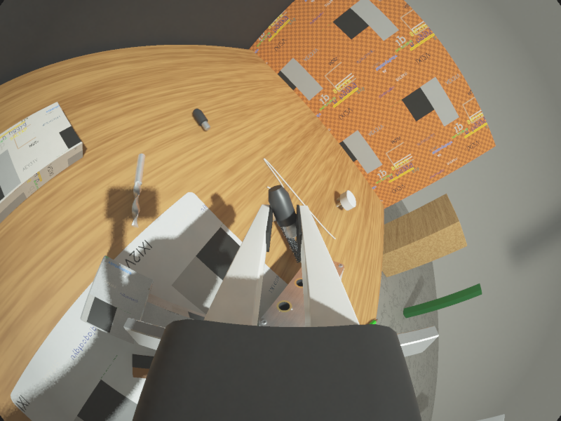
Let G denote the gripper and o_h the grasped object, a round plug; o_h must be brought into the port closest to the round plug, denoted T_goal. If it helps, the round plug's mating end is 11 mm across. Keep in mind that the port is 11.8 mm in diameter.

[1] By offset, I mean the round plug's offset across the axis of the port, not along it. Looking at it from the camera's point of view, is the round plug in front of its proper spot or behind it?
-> behind
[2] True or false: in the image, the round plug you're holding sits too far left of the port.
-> False
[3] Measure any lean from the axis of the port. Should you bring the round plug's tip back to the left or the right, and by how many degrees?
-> The left, 20°
